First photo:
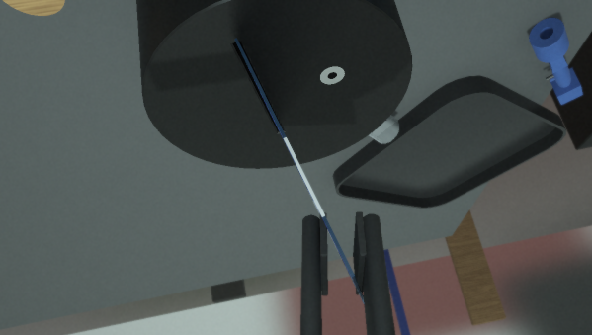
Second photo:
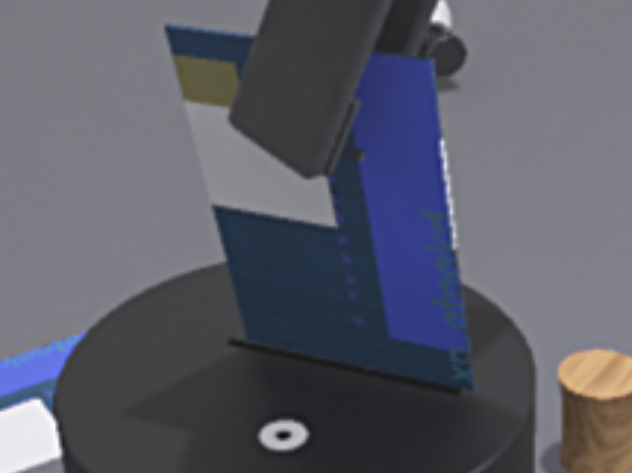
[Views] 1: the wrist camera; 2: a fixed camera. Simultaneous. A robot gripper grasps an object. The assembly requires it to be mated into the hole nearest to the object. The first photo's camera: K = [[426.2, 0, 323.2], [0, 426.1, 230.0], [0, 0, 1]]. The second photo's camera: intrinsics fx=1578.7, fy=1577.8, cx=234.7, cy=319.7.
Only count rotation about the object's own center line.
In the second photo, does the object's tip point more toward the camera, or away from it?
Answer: away

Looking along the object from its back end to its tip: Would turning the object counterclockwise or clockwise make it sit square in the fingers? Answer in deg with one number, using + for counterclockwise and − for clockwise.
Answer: -9

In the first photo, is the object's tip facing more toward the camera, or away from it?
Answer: away
